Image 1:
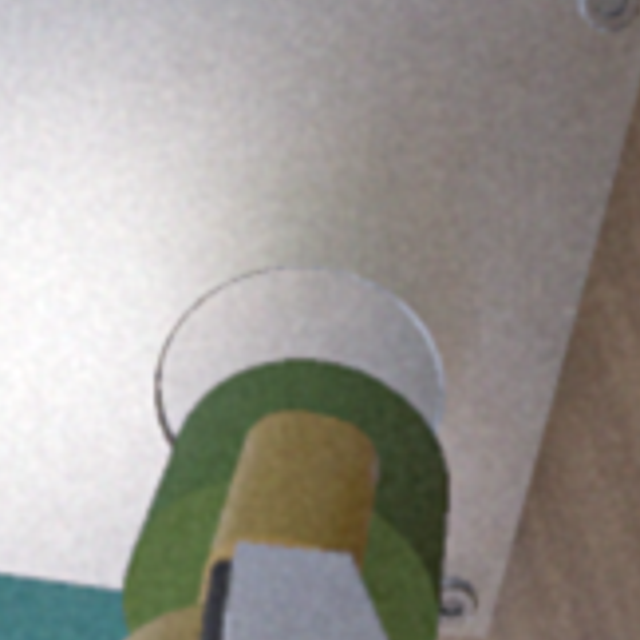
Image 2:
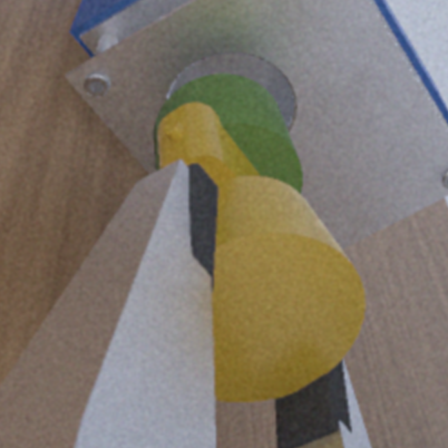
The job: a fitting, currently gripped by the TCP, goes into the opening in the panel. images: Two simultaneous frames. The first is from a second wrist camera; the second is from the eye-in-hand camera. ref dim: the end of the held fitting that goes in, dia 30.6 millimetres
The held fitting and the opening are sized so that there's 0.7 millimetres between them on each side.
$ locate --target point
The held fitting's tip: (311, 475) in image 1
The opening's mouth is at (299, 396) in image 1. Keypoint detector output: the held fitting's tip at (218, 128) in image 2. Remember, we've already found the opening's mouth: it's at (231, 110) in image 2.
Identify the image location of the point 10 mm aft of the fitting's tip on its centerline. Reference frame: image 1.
(298, 528)
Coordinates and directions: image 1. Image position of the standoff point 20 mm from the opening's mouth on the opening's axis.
(297, 499)
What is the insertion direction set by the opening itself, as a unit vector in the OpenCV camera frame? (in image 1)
[0.01, -0.44, 0.90]
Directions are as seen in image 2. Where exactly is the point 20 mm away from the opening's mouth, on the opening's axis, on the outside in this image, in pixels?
(233, 158)
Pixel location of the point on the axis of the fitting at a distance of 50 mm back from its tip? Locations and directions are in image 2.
(250, 273)
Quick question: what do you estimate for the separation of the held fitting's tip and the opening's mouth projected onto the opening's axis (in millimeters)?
10 mm
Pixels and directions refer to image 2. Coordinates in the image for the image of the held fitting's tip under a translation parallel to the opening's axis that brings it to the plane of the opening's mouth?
(218, 104)
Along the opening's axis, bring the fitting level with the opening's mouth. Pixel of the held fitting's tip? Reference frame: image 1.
(311, 423)
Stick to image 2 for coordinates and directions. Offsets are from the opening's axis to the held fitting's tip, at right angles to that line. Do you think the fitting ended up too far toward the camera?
Yes
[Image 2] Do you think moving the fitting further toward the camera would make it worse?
Yes
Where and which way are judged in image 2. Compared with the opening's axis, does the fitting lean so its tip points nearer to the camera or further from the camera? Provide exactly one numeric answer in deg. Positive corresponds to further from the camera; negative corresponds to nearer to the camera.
3.6
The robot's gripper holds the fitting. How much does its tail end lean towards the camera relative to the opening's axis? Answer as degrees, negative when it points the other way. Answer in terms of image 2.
3.6
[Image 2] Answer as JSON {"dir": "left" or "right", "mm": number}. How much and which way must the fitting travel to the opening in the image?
{"dir": "right", "mm": 3}
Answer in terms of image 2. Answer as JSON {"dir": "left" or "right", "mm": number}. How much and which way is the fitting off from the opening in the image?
{"dir": "left", "mm": 3}
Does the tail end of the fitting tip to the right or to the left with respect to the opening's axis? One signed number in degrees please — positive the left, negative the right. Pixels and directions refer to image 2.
-6.3
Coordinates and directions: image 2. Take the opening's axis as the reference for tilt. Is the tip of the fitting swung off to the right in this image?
No.
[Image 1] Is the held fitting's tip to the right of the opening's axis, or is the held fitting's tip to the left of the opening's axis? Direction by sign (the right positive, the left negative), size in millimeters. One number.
1
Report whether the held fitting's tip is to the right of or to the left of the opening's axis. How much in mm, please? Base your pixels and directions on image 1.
Right, 1 mm
